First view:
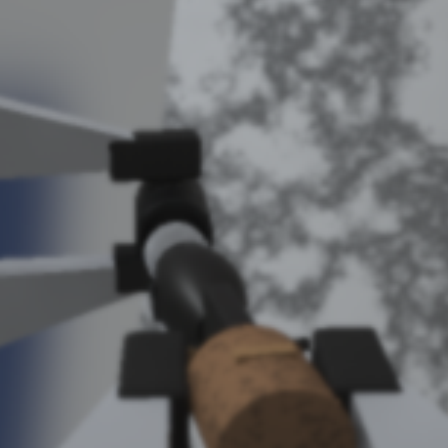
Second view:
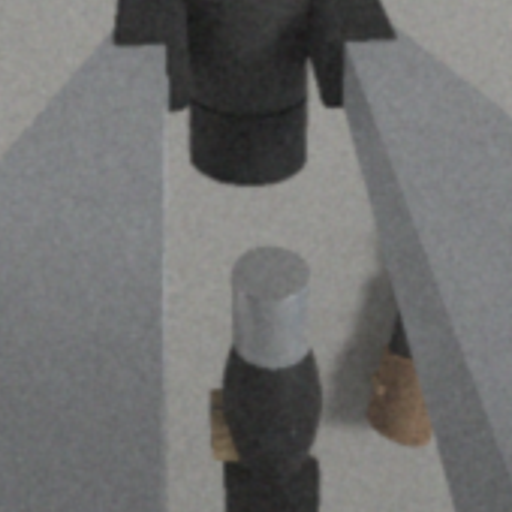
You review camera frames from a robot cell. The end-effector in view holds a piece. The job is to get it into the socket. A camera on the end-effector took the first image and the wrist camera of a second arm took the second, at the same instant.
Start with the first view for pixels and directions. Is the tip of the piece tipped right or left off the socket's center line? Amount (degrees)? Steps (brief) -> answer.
Tip at [175, 251]
50 mm back along its center line: [242, 374]
If it were straight, that would be at [188, 383]
The difference has a component of 54.6 px right
At about 8.11 px/mm, that's 54.6 / 8.11 = 6.7 mm
Its tail end leans asin(6.7 / 50) = 8° that way, so its tip points left
Answer: Left, 8 degrees
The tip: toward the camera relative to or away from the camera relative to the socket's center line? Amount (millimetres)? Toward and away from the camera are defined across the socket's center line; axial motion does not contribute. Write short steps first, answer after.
The first view: tip at [175, 251], socket at [174, 238]
The second view: tip at [271, 272], socket at [248, 158]
Let g be the gap along the axis, d the offset away from the first view's camera, and s the offset to the right in the first view
s ≈ -0.1 mm
In the first view it looks 2.3 mm out along the axis: 0.31 g + 0.95 d = 2.3
In the second view it looks 14.2 mm out along the axis: 0.88 g - 0.47 s = 14.2
Solving: g = 16.1 mm, d = -2.8 mm
Answer: Toward, 2.8 mm
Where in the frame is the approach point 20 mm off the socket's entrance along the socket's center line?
[178, 275]
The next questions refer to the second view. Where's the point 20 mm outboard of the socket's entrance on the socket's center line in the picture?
[248, 297]
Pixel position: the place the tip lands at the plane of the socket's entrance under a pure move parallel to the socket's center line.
[271, 159]
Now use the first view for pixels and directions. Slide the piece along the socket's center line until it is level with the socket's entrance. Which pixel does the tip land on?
[172, 223]
